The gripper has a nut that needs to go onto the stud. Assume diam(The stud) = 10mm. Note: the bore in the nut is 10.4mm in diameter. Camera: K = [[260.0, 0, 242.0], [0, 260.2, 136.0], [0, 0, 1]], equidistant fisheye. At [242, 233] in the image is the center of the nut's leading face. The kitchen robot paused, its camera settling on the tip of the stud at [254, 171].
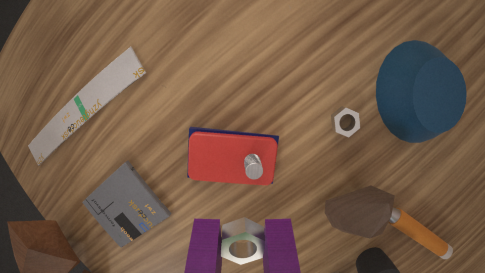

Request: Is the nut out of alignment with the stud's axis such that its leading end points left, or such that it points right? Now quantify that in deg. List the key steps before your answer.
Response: Leading end at [242, 233]
10 mm back along its center line: [243, 252]
If it were straight, that would be at [243, 249]
The difference has a component of 0.5 px left
At about 2.75 px/mm, that's 0.5 / 2.75 = 0.2 mm
Its rear end leans asin(0.2 / 10) = 1° that way, so its leading end points right
=> 1 deg right

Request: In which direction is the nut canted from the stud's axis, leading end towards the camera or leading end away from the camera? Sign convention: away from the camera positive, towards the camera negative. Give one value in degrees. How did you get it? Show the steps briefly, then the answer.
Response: If it were straight, the nut would be seen about 35° from end-on
It's seen about 44° from end-on
Its rear end leans 44 - 35 = 9° away from the camera, so its leading end points towards the camera
=> -9

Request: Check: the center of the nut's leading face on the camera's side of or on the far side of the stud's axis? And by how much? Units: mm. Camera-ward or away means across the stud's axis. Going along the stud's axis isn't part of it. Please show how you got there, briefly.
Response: Leading end at [242, 233], stud at [254, 171]
Gap along the axis ≈ 45.5 mm
Pushed straight on, it lands at [239, 186]
Its miss has a component of 13.4 px away from the camera
Scale that way ≈ 1.67 px/mm
Offset = 13.4 / 1.67 = 8.0 mm
=> 8.0 mm to the far side
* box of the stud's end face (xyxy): [245, 163, 263, 179]
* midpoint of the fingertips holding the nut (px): [242, 235]
